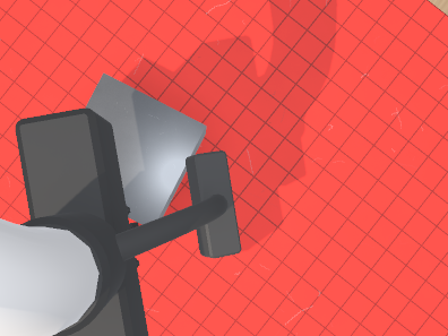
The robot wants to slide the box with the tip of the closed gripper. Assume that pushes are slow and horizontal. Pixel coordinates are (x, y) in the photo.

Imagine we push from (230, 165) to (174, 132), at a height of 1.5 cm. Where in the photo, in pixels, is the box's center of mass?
(132, 153)

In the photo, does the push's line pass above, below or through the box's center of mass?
Above it

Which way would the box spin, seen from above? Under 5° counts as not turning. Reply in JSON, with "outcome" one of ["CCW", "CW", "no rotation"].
{"outcome": "CCW"}
